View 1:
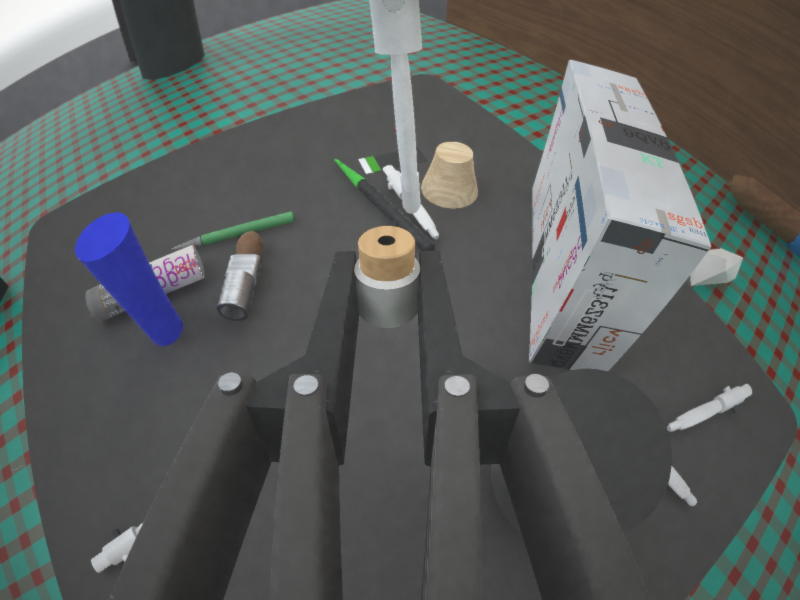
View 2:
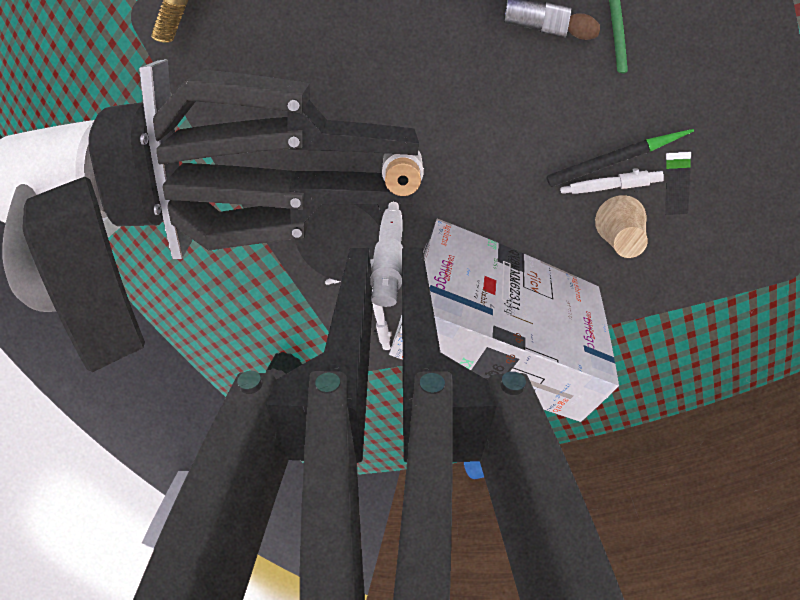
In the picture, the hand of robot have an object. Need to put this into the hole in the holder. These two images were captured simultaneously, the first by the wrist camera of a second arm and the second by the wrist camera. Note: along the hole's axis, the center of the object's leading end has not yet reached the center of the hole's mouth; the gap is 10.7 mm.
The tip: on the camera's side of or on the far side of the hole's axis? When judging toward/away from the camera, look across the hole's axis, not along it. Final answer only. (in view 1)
camera's side
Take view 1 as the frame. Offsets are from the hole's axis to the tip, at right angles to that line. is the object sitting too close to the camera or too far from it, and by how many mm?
too close to the camera, 3 mm
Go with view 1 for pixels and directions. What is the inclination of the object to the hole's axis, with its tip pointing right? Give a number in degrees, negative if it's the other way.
5
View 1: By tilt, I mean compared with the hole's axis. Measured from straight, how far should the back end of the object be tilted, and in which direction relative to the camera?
2°, away from the camera
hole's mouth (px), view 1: (386, 240)
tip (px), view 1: (412, 210)
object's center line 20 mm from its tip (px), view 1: (405, 130)
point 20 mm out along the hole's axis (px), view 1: (385, 168)
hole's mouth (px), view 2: (402, 180)
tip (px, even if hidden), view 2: (393, 205)
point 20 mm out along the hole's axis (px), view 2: (403, 202)
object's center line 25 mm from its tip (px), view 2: (390, 233)
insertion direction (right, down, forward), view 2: [0.00, -0.64, 0.77]
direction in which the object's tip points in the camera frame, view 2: [0.03, -0.57, 0.82]
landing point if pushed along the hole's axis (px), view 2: (393, 193)
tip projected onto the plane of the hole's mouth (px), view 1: (411, 247)
